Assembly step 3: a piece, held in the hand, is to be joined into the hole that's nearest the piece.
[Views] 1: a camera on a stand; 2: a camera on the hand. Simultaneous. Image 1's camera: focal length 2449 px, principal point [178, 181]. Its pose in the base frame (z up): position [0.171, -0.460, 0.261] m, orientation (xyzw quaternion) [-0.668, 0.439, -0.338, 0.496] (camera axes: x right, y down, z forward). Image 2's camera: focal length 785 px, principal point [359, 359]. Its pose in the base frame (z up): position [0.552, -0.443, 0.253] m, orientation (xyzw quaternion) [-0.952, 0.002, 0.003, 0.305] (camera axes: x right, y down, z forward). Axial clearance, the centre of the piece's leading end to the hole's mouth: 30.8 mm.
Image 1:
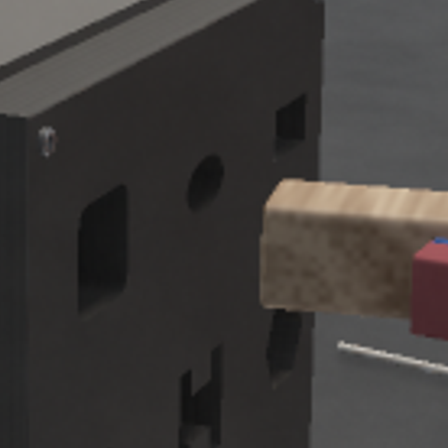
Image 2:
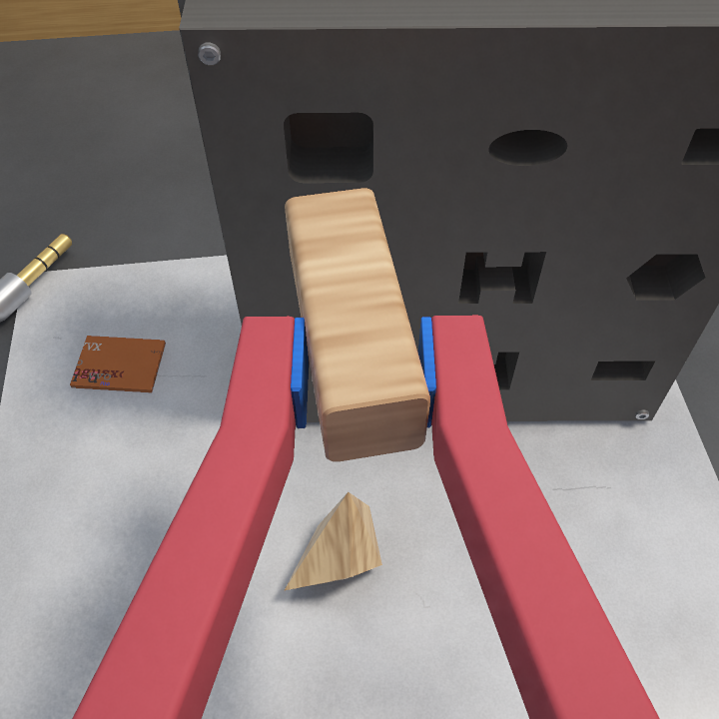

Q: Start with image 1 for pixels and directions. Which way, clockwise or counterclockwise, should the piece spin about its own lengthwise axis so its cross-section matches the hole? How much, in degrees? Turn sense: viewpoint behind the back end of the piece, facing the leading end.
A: 0°
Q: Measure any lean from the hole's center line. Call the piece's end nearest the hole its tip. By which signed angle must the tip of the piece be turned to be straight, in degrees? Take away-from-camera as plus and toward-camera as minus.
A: +10°
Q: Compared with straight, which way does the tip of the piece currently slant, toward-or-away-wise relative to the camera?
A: Toward the camera
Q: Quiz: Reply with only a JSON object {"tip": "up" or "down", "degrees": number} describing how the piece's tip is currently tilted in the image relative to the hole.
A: {"tip": "down", "degrees": 3}
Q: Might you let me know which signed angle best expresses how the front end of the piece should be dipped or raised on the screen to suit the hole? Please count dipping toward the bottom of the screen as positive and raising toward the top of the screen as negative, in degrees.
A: -3°
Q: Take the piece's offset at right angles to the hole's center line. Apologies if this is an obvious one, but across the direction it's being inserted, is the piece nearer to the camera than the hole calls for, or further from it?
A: nearer
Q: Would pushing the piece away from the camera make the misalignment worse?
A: No
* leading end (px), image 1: [270, 242]
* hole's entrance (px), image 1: [103, 251]
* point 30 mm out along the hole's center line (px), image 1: [263, 275]
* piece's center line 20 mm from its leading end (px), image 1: [387, 252]
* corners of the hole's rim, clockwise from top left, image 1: [78, 210], [128, 179], [127, 291], [78, 326]
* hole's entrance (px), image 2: [329, 149]
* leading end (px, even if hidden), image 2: [330, 223]
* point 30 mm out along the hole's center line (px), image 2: [326, 240]
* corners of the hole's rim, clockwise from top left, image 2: [282, 113], [373, 112], [373, 182], [289, 183]
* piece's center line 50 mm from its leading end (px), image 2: [375, 424]
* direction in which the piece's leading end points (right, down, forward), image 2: [-0.18, -0.80, 0.57]
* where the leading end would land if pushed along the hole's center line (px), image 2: [333, 129]
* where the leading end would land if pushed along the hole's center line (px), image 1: [106, 219]
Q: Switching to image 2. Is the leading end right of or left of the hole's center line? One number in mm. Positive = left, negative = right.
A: -1
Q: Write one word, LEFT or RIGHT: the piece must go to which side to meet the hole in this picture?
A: LEFT
